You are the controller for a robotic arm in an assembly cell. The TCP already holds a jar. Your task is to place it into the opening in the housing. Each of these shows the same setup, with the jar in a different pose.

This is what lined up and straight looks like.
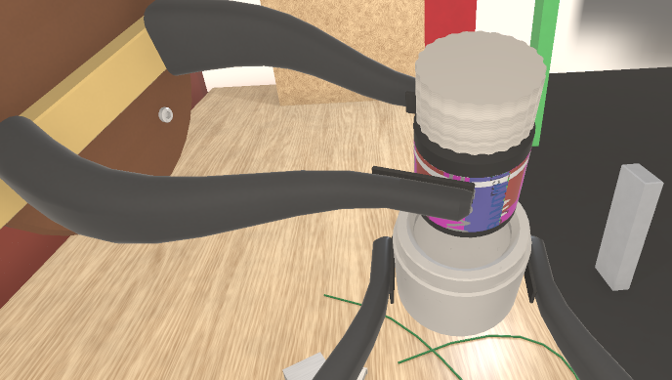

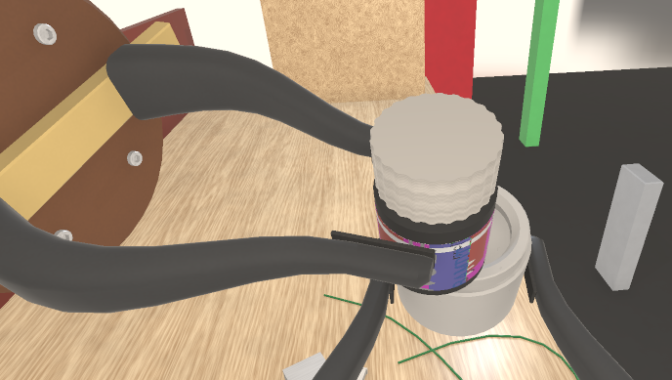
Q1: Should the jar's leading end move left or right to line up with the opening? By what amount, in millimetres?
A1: 7.5 mm right
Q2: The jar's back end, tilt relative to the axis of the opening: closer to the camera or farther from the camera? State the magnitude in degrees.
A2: 0°
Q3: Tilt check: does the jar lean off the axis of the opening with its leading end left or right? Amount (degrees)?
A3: 0°
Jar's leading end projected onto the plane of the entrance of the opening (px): (433, 260)
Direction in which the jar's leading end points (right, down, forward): [0.02, 0.60, 0.80]

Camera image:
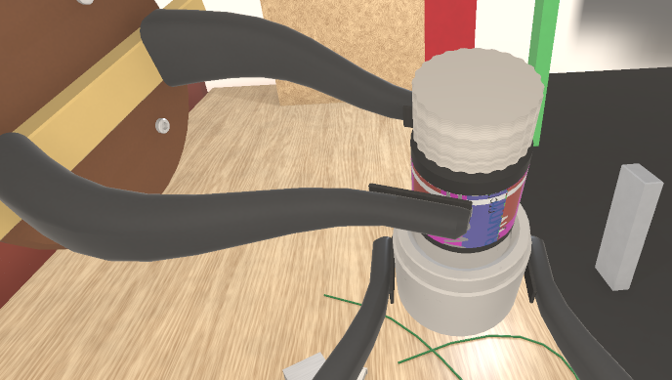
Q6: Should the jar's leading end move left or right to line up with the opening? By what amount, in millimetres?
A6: 0.2 mm right
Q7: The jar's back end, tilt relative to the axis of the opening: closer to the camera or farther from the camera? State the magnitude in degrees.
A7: 0°
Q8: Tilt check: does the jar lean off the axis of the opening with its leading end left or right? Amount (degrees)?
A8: 0°
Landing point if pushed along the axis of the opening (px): (461, 233)
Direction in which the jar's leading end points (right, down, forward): [0.02, 0.60, 0.80]

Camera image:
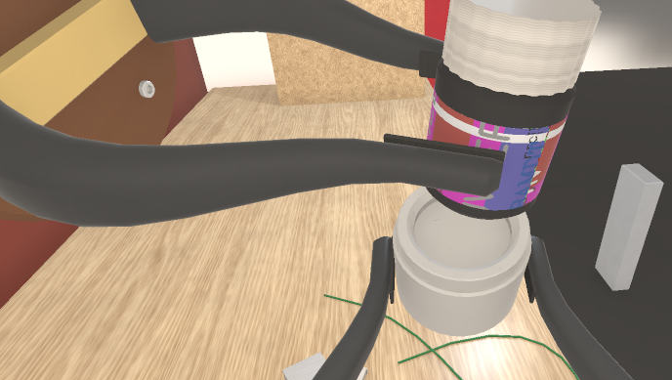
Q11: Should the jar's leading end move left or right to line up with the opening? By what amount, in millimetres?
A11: 2.7 mm left
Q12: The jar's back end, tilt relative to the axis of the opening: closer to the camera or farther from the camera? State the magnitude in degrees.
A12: 11° farther
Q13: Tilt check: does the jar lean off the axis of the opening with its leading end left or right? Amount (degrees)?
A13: 5° left
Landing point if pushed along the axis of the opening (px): (469, 244)
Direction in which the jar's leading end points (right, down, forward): [-0.10, 0.73, 0.67]

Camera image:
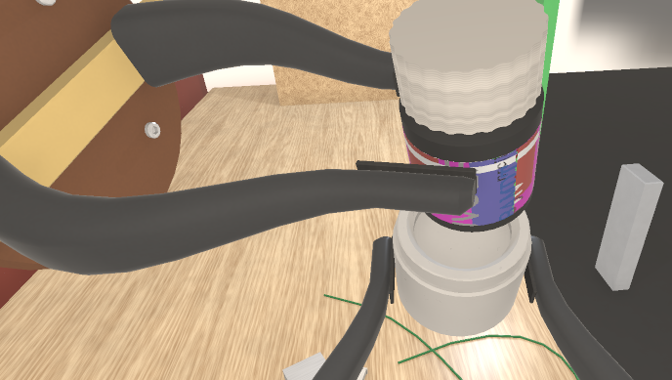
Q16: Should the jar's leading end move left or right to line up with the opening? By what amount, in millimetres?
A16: 1.8 mm left
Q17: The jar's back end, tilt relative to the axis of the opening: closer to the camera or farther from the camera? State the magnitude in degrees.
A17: 2° closer
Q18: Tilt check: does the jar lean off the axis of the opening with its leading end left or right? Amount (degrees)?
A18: 6° right
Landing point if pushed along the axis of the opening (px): (466, 245)
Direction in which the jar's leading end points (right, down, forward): [0.14, 0.58, 0.80]

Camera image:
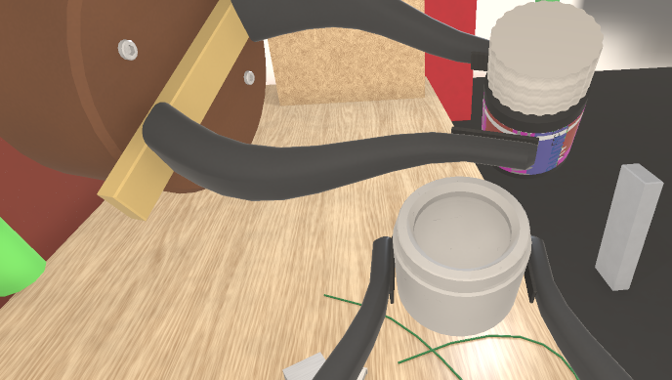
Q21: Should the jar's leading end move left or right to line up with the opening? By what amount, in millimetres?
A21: 13.8 mm left
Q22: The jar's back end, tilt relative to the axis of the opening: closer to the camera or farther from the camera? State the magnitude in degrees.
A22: 12° closer
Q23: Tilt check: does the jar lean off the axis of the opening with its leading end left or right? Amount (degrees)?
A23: 2° right
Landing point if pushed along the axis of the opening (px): (521, 157)
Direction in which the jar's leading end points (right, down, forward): [0.10, 0.44, 0.89]
